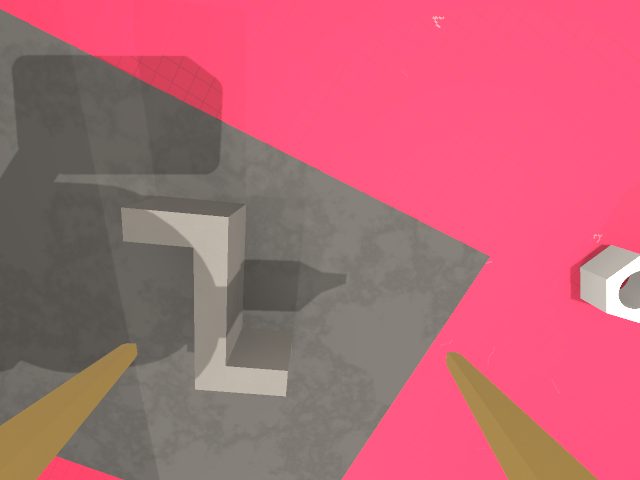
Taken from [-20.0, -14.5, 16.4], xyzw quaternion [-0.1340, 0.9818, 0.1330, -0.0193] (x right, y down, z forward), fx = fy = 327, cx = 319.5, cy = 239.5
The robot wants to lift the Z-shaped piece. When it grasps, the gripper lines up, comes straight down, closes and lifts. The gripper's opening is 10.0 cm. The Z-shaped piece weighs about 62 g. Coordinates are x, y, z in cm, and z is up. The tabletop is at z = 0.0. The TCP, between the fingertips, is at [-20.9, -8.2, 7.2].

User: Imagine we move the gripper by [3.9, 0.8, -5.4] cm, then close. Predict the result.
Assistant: It's held firmly, and lifts cleanly.

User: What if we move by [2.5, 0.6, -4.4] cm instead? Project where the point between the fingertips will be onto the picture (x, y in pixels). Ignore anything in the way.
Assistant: [243, 293]

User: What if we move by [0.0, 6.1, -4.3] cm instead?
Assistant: [269, 404]

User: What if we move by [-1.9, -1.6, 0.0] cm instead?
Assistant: [364, 323]

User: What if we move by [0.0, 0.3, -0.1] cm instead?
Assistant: [290, 358]
